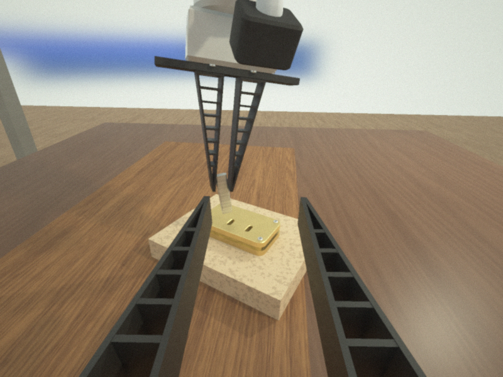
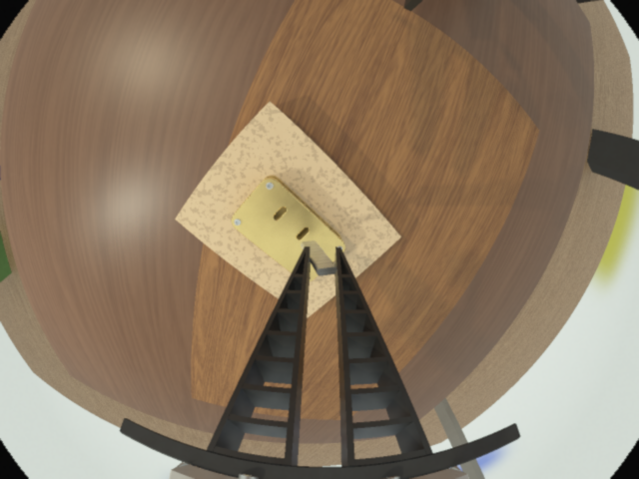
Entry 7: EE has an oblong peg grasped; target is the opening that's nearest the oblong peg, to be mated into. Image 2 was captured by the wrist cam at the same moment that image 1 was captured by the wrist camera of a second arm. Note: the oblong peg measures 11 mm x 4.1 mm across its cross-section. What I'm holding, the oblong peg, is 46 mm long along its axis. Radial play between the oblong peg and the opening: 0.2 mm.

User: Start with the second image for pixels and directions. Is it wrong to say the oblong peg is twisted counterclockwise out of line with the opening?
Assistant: Yes

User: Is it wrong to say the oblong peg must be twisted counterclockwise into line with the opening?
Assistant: No

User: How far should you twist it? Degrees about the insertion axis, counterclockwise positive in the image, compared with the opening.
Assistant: +44

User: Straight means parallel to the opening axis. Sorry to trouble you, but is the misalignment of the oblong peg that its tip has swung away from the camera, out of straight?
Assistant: Yes

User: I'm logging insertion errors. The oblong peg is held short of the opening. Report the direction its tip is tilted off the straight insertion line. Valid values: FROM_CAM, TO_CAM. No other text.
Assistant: FROM_CAM

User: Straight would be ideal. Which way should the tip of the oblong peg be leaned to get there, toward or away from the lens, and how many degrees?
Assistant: Toward the lens, 7°

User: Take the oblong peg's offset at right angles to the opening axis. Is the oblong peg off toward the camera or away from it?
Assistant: away

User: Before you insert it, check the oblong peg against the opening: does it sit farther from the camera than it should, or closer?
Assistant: Farther

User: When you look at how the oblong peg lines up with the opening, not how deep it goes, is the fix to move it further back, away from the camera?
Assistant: No

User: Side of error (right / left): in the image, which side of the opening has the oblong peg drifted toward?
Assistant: Right

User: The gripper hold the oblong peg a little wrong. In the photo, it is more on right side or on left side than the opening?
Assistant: Right side

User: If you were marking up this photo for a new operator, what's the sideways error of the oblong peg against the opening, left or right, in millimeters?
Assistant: Right, 3 mm

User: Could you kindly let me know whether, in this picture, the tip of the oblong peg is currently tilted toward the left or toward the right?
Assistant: The tip is tilted toward the left.

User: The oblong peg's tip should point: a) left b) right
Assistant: b
